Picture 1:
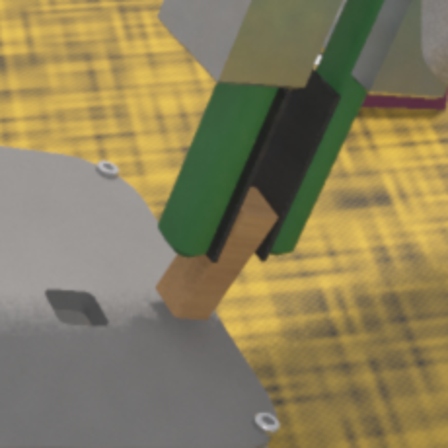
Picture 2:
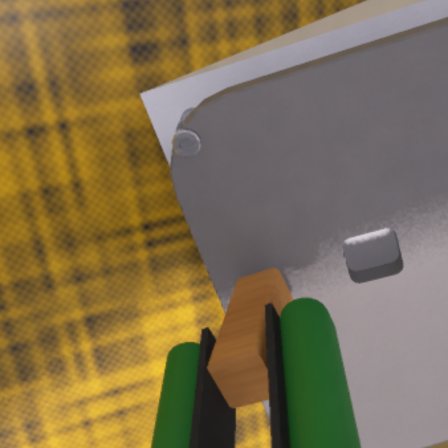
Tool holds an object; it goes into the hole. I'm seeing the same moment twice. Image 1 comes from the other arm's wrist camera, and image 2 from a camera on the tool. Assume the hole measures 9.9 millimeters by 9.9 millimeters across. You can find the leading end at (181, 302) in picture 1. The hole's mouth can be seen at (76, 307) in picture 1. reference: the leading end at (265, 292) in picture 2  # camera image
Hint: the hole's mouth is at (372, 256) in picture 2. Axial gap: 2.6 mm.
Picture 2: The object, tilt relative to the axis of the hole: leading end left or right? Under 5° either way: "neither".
Right

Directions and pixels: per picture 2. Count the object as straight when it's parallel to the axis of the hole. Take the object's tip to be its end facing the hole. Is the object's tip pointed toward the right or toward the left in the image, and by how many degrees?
Toward the right, 7°

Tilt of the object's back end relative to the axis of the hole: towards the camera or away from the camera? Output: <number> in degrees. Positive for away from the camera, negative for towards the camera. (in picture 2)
-3

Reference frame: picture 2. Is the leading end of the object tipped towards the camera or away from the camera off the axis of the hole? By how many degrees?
Away, 3°

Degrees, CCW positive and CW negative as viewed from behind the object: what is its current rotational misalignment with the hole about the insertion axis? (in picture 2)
7°

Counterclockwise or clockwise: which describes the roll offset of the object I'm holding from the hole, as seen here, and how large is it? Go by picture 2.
Counterclockwise, 7°.

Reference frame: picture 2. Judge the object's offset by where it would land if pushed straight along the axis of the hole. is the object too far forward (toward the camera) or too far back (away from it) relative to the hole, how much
too far back, 3 mm

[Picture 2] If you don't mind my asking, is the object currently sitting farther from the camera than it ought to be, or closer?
farther
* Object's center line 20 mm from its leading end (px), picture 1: (237, 220)
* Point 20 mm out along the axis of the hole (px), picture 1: (117, 215)
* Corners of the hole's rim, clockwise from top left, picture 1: (41, 288), (91, 291), (111, 327), (60, 324)
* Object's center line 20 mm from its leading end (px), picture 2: (247, 361)
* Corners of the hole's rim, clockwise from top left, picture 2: (339, 240), (394, 226), (405, 272), (352, 285)
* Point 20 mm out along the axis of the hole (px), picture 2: (393, 323)
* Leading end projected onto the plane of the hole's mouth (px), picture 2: (265, 284)
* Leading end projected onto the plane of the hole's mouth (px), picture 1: (176, 313)

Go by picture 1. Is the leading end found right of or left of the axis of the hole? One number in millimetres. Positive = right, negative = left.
17

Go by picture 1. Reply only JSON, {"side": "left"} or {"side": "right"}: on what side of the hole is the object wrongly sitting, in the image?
{"side": "right"}
